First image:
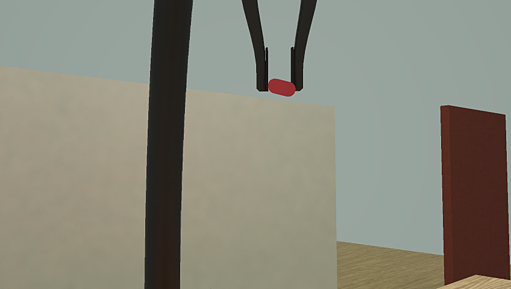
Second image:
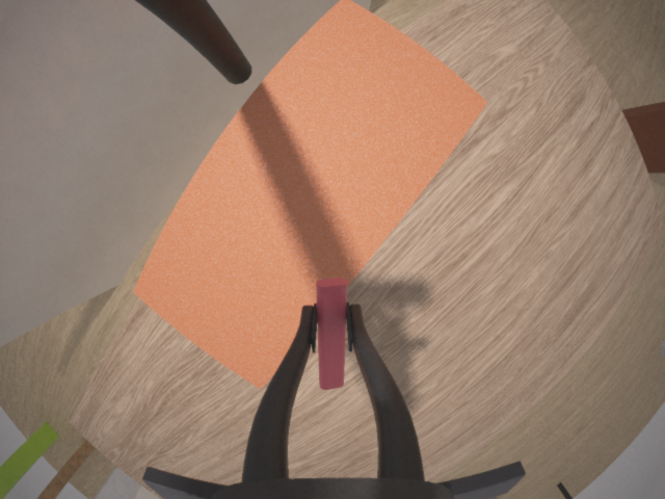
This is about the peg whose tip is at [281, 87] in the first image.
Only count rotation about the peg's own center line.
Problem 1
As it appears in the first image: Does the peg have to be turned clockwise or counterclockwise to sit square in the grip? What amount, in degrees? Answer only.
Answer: 14 degrees counterclockwise

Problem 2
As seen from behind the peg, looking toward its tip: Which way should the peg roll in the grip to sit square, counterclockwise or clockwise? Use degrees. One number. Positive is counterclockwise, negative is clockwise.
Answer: -14

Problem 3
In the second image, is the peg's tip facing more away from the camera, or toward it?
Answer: Away

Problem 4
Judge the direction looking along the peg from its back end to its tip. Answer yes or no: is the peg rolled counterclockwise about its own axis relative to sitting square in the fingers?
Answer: Yes

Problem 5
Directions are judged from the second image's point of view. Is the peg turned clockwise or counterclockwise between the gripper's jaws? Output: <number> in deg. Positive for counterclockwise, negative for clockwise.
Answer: 14
